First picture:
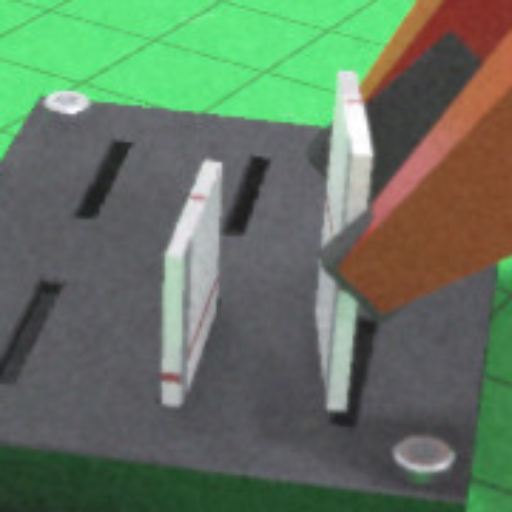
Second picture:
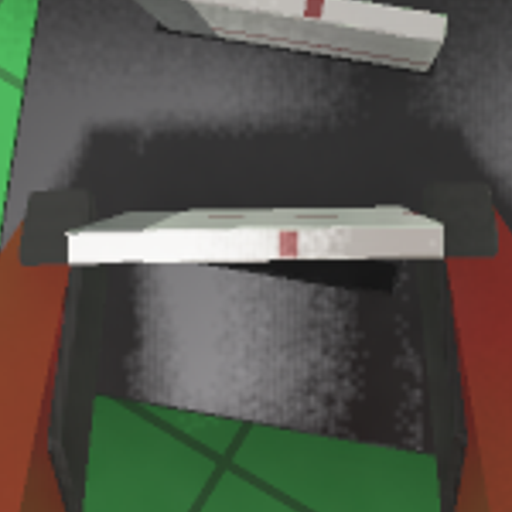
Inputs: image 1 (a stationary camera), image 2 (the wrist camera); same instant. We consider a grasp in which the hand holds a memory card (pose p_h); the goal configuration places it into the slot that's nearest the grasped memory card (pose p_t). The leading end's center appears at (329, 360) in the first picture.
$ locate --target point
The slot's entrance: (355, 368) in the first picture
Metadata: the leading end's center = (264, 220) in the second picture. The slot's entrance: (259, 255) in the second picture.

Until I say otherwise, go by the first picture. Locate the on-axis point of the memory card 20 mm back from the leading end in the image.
(344, 207)
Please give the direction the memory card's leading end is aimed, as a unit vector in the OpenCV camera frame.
[-0.08, 0.86, 0.51]
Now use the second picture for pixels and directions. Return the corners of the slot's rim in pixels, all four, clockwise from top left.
(128, 217), (397, 264), (392, 293), (123, 246)
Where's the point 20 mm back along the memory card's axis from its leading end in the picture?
(259, 233)
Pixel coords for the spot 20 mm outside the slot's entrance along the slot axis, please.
(239, 267)
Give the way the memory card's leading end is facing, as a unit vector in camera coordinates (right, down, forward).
[0.01, -0.11, 0.99]
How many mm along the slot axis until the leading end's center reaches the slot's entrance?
0.8 mm
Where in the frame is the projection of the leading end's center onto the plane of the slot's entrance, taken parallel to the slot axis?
(265, 220)
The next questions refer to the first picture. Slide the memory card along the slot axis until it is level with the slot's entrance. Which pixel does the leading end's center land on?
(329, 365)
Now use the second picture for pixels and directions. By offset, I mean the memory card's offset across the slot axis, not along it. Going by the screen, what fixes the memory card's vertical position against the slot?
Bring it lower
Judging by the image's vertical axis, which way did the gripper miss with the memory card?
Up
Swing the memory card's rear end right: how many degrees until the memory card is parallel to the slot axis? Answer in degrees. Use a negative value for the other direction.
-3
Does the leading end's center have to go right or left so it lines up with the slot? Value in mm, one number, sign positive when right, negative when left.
-0.5
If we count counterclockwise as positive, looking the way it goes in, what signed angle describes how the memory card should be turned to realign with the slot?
-11°
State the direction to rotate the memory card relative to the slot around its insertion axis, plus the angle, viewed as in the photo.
clockwise, 11°
